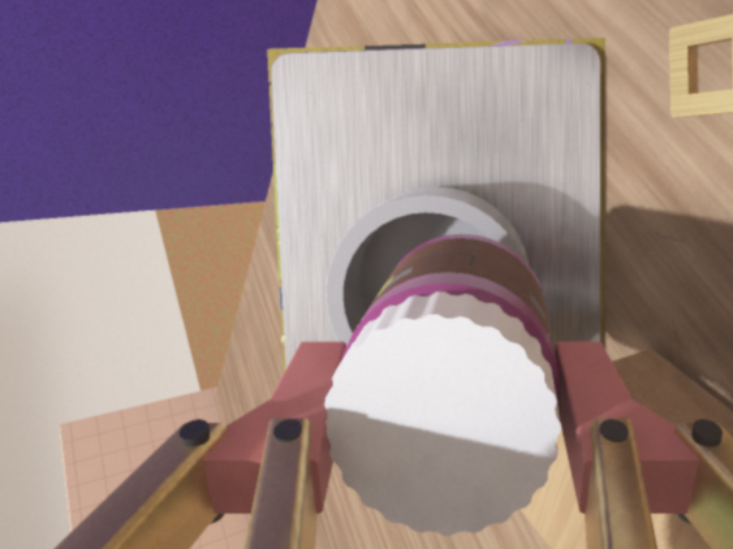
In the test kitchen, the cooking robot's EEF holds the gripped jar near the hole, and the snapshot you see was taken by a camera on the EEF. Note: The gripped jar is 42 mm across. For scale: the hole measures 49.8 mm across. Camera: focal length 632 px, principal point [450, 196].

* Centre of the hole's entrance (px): [427, 298]
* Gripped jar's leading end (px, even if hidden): [463, 311]
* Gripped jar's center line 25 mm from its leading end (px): [456, 350]
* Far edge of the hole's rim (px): [400, 375]
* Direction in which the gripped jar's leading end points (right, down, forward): [0.09, -0.16, 0.98]
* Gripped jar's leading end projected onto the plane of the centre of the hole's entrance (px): [468, 294]
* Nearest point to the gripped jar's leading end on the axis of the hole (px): [419, 316]
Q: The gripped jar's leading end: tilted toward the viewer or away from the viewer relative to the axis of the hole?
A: Toward
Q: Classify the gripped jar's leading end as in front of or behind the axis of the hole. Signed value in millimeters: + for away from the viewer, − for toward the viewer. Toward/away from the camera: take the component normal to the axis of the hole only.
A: -5.1
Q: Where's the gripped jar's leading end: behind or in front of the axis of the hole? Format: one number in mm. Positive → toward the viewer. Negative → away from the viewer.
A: +5.1
